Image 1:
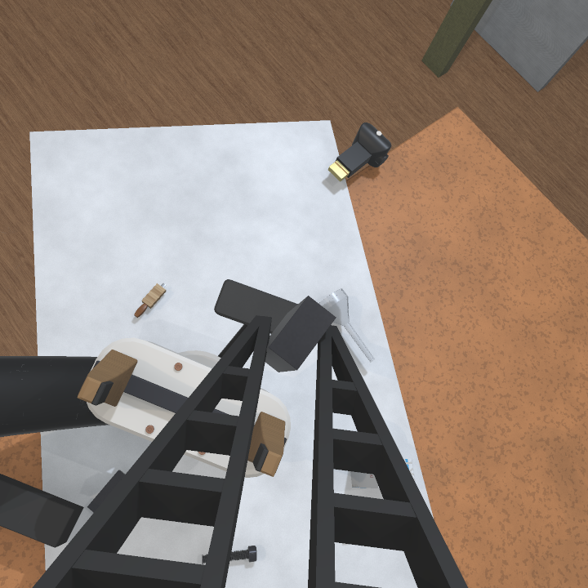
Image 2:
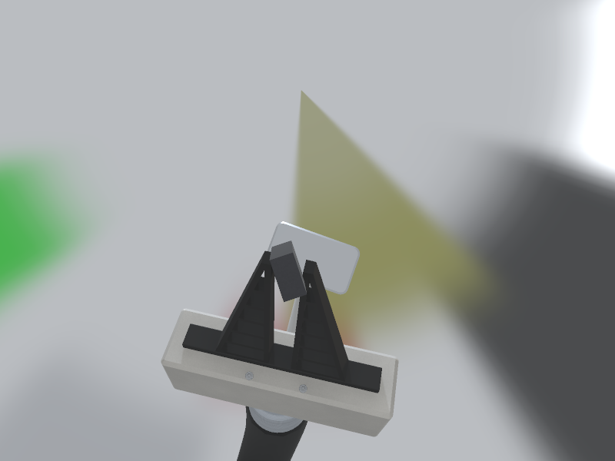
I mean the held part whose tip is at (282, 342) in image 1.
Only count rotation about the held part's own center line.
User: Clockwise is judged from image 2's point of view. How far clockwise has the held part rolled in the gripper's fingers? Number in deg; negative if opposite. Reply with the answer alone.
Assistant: -30
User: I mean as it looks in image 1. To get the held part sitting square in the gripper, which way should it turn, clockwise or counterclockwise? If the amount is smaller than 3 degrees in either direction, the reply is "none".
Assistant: Counterclockwise
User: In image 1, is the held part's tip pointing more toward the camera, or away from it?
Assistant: Away
